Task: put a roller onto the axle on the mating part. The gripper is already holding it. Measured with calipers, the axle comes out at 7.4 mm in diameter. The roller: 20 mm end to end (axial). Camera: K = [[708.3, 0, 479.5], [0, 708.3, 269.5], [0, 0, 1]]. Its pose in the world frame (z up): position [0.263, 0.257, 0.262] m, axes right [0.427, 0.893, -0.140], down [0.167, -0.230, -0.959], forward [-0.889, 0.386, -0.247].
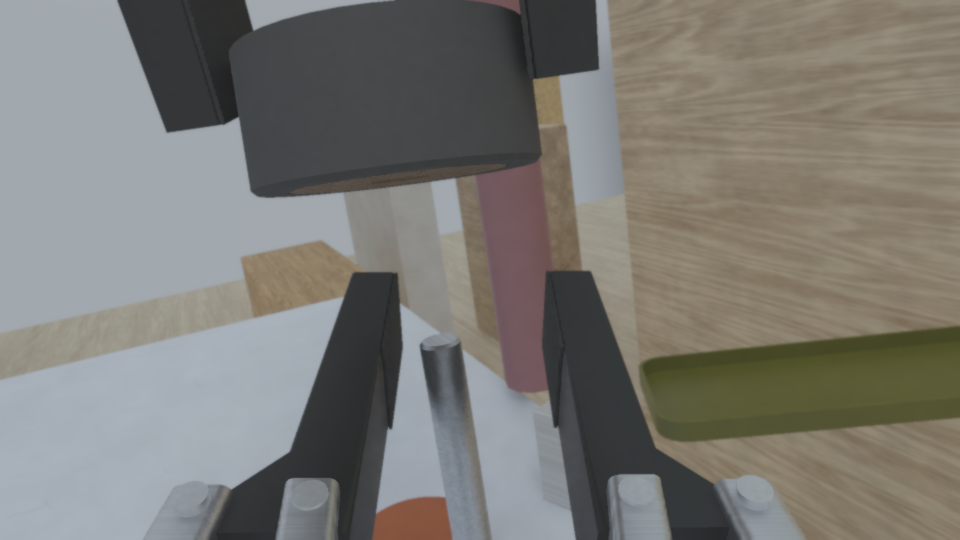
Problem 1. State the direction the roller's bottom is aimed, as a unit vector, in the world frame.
[0.14, -0.08, -0.99]
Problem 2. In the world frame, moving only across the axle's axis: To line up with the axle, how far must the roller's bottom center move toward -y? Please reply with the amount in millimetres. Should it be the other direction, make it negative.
-5.3
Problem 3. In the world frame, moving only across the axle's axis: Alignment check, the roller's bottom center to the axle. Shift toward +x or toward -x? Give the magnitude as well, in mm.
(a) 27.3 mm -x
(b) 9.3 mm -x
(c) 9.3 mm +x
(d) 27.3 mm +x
b
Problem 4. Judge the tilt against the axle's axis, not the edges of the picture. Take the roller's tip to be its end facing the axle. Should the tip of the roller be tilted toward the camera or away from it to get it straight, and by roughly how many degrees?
Away from the camera, 9°
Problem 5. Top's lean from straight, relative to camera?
9° away from the camera.
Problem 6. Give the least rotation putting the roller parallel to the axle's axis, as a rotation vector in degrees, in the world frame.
[4, 8, 0]
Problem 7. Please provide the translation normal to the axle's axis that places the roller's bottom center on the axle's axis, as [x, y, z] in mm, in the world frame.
[-9.3, 5.3, 0.0]
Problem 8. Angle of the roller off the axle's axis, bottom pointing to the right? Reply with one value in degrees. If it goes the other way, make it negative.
-2
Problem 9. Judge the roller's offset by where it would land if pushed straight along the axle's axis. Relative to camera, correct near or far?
Far
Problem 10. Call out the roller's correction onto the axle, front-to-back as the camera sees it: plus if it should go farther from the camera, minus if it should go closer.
+10.5 mm
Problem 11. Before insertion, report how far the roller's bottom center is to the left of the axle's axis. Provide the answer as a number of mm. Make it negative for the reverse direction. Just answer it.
2.1
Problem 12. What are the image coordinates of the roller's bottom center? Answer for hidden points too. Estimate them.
(400, 179)
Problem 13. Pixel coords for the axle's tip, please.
(439, 339)
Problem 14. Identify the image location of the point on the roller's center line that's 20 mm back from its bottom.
(381, 45)
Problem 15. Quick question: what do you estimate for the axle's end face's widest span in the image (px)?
35 px
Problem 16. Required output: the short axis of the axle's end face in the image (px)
12 px
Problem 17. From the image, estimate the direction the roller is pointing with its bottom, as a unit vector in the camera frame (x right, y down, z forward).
[0.13, 0.99, 0.09]
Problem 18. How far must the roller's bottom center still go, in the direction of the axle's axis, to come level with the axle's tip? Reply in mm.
30.0 mm
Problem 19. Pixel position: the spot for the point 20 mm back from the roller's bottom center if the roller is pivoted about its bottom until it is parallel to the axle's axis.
(376, 42)
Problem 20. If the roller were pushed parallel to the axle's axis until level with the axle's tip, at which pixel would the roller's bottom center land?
(431, 362)
